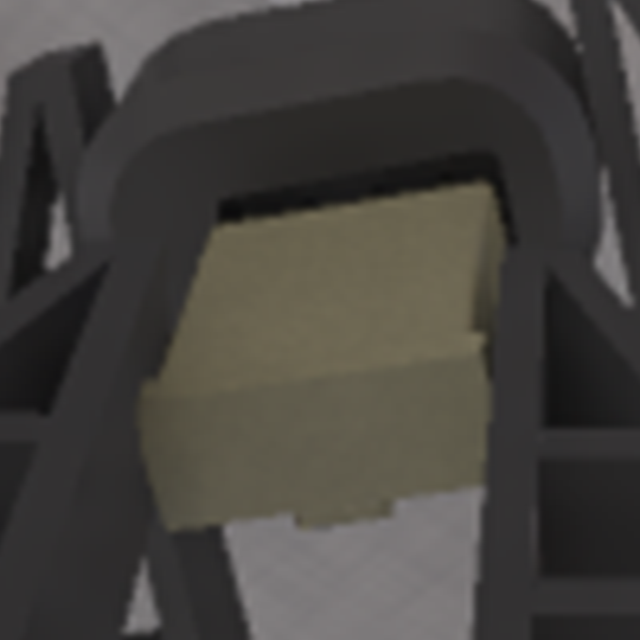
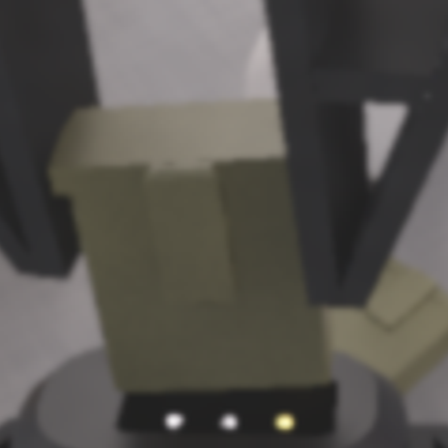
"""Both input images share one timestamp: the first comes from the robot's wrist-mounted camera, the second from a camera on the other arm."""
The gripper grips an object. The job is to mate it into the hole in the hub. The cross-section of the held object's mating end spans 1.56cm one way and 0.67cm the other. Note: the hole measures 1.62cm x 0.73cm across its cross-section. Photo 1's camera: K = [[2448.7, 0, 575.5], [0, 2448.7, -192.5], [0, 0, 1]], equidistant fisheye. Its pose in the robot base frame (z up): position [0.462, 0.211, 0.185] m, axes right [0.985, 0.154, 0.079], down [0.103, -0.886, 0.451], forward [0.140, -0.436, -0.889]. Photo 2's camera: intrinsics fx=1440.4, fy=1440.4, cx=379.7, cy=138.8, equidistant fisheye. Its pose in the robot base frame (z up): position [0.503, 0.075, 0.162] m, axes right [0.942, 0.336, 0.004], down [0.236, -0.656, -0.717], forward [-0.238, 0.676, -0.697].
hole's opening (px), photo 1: [368, 234]
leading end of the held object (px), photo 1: [362, 258]
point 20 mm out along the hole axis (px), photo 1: [338, 366]
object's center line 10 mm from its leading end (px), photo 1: [342, 346]
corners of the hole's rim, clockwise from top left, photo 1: [212, 200], [496, 146], [523, 267], [243, 319]
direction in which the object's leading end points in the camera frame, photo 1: [0.03, -0.28, 0.96]
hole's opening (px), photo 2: [228, 405]
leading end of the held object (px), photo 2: [225, 360]
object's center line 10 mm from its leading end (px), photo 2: [206, 250]
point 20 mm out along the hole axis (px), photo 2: [213, 162]
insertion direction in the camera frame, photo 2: [0.00, 0.90, 0.43]
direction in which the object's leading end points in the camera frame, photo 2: [0.06, 0.84, 0.54]
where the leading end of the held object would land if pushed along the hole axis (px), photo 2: [228, 405]
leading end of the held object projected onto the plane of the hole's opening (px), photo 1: [368, 234]
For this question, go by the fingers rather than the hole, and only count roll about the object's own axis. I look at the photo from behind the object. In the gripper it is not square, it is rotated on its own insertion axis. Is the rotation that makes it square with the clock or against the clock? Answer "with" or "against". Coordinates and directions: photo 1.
with
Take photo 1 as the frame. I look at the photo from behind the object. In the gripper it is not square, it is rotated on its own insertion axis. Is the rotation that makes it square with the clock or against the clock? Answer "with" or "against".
with
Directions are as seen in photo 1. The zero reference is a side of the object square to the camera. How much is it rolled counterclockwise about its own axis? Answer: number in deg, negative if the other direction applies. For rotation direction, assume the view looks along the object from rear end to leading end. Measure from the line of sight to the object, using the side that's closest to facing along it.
+25
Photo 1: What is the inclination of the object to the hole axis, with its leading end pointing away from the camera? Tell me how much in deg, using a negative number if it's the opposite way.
-8
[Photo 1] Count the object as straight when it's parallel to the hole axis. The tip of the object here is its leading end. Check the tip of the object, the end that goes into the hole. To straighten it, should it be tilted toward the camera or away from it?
Away from it
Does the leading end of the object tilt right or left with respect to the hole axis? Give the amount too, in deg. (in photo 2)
4° right
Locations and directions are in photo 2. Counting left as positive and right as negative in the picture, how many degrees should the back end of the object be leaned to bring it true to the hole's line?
-4°
